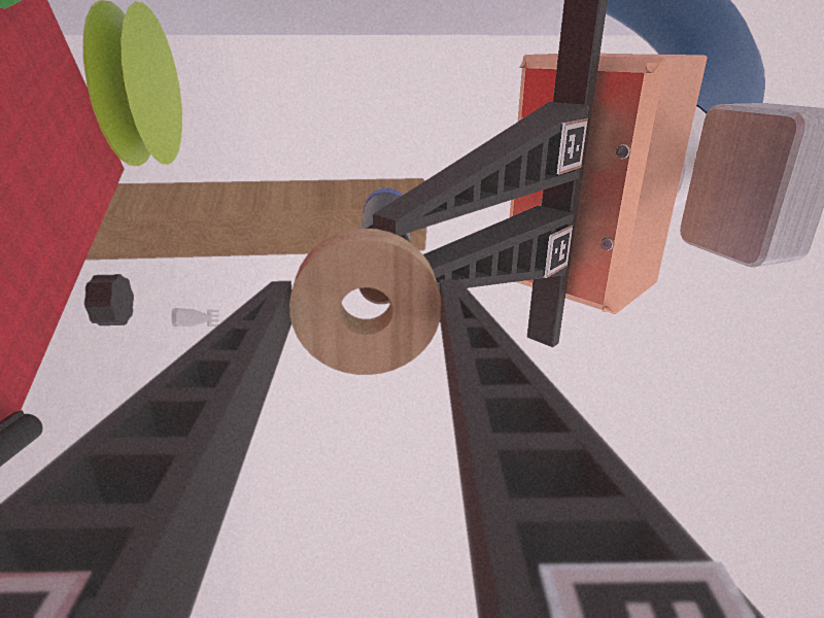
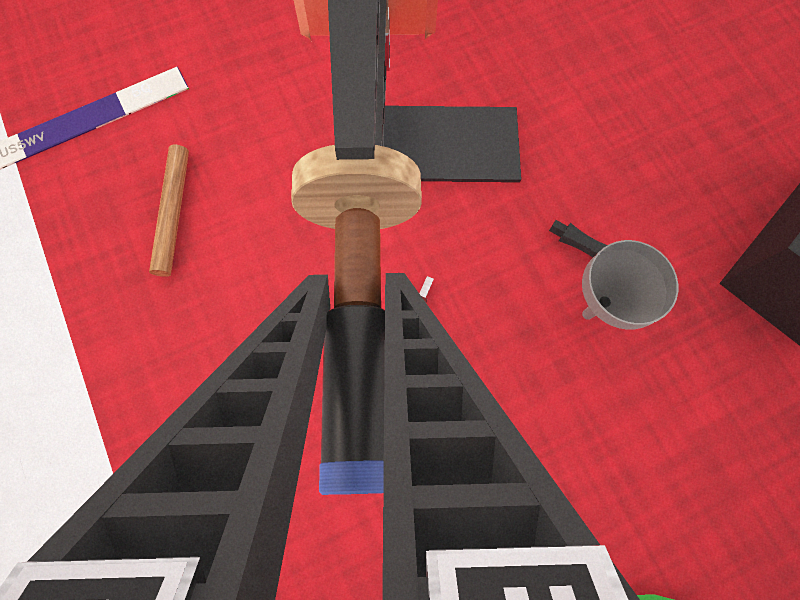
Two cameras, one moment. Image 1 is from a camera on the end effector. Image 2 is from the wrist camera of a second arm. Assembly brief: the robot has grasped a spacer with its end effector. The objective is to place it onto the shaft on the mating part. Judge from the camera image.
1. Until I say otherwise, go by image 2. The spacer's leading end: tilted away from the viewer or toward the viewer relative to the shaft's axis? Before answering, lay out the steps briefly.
Leading end at (357, 205)
10 mm back along its center line: (357, 170)
If it were straight, that would be at (357, 171)
The difference has a component of 1.5 px toward the viewer
At about 2.2 px/mm, that's 1.5 / 2.2 = 0.7 mm
Its rear end leans asin(0.7 / 10) = 4° that way, so its leading end points away from the viewer
=> Away

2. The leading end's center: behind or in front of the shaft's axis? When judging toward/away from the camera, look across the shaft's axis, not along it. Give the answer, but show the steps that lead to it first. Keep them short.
Image 2: leading end at (357, 205), shaft at (357, 216)
Image 1: leading end at (366, 296), shaft at (380, 286)
Let g be the gap along the axis, d the offset away from image 2's camera, and s the offset to the right in image 2
s ≈ -0.1 mm
In image 2 it looks 2.6 mm out along the axis: 0.88 g - 0.48 d = 2.6
In image 1 it looks -3.1 mm across the axis (right is positive): -0.99 d - 0.17 s = -3.1
Solving: g = 4.7 mm, d = 3.1 mm
=> Behind

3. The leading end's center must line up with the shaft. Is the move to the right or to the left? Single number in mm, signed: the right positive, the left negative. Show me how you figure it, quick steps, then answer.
Leading end at (357, 205), shaft at (357, 216)
Gap along the axis ≈ 4.8 mm
Pushed straight on, it lands at (357, 222)
Its miss has a component of 0.5 px to the left
Scale that way ≈ 4.08 px/mm
Offset = 0.5 / 4.08 = 0.1 mm
=> 0.1
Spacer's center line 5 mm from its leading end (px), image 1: (366, 306)
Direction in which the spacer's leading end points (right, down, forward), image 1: [-0.09, -0.45, 0.89]
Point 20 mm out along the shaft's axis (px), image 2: (357, 146)
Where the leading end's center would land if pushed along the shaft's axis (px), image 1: (367, 287)
